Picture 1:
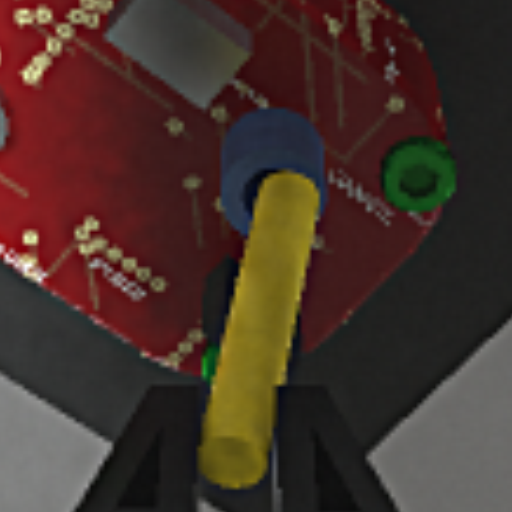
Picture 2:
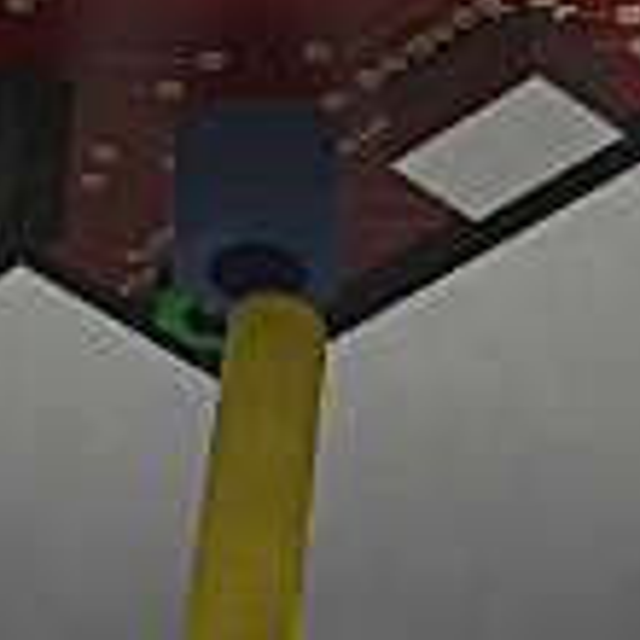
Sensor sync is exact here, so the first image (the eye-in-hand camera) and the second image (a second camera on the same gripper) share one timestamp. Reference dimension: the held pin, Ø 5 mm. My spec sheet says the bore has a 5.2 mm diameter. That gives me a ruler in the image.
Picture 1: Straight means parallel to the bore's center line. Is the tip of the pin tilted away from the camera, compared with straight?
No
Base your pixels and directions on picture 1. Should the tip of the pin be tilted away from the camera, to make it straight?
Yes
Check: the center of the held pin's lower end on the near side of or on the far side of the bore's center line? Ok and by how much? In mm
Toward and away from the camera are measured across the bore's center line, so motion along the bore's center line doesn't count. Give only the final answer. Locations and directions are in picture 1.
near side, 1.1 mm
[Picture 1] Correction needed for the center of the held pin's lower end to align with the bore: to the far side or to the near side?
far side
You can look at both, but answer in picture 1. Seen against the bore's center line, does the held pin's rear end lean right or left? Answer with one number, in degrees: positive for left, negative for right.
9
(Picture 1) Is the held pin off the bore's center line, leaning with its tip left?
no
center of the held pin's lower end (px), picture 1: [289, 197]
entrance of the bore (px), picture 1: [273, 196]
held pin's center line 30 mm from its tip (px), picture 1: [232, 454]
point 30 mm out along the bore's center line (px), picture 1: [278, 406]
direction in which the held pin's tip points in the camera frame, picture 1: [0.16, -0.72, 0.68]
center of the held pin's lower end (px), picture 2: [278, 330]
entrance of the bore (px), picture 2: [257, 274]
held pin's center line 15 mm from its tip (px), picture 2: [242, 602]
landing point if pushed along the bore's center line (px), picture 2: [277, 290]
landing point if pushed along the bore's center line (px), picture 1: [288, 184]
